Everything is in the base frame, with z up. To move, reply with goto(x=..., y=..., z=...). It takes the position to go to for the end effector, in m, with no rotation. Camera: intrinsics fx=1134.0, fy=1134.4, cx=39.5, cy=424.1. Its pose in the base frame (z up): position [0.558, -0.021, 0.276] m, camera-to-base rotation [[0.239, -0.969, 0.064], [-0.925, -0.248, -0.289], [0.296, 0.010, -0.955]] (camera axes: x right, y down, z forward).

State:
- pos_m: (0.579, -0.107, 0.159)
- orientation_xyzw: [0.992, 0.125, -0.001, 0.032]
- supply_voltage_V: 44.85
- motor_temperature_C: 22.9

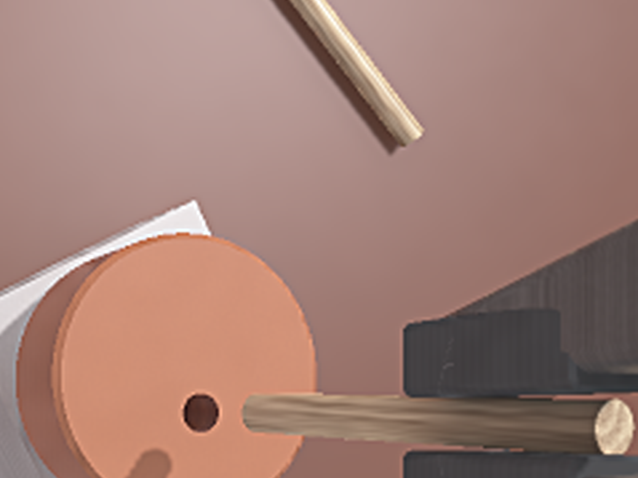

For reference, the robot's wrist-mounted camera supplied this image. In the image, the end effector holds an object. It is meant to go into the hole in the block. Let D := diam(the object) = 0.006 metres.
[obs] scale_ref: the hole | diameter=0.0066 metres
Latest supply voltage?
44.85 V
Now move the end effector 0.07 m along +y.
goto(x=0.579, y=-0.037, z=0.159)
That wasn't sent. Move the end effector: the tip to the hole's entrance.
goto(x=0.579, y=-0.106, z=0.141)
